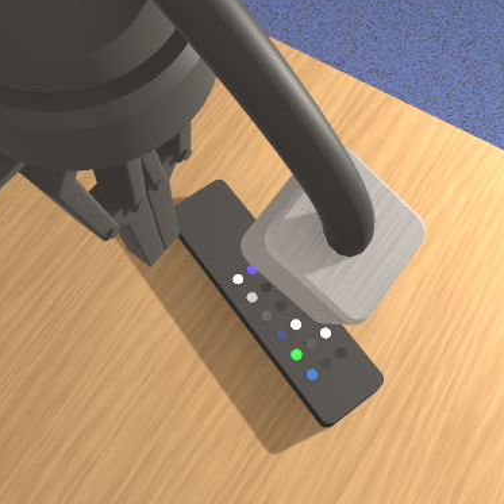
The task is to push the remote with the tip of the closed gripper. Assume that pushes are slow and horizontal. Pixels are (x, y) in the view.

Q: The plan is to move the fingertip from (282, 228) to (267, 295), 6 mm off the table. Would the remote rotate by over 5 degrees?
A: Yes
